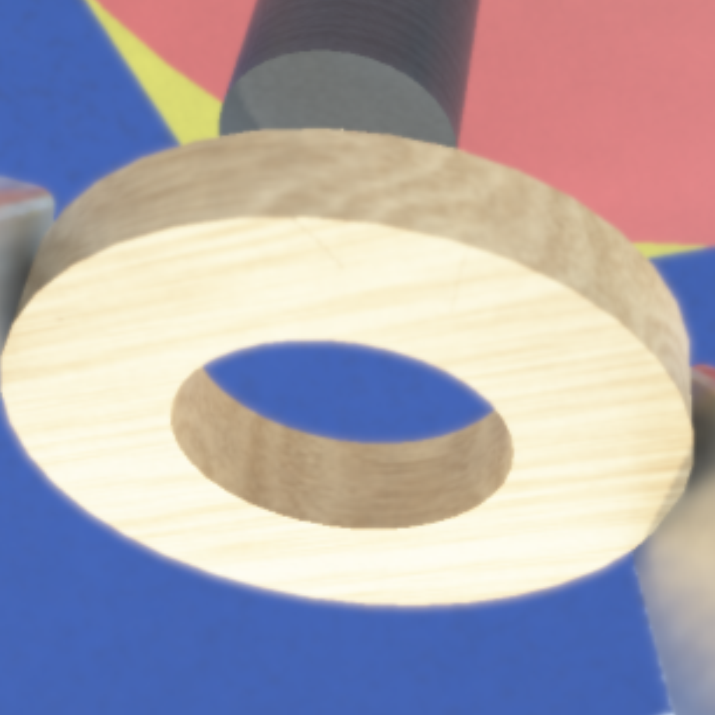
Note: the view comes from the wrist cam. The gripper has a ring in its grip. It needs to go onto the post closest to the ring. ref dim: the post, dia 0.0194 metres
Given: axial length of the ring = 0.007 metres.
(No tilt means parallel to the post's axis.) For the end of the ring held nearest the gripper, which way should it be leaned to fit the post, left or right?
left
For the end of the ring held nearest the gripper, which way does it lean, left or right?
right
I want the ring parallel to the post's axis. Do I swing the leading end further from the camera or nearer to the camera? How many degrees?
4° further
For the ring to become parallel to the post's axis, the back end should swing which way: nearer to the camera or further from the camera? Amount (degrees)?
4° nearer
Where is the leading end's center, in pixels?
(353, 353)
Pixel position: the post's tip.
(336, 144)
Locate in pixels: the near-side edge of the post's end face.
(354, 54)
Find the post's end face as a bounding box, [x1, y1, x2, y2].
[218, 50, 456, 228]
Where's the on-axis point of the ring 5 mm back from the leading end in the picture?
(344, 413)
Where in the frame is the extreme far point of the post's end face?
(320, 225)
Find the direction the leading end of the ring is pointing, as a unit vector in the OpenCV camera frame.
[0.12, -0.72, 0.68]
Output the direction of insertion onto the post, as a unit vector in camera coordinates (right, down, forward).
[0.15, -0.67, 0.73]
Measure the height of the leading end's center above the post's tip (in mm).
20
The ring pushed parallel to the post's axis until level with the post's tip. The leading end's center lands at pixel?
(390, 158)
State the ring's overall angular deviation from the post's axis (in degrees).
5
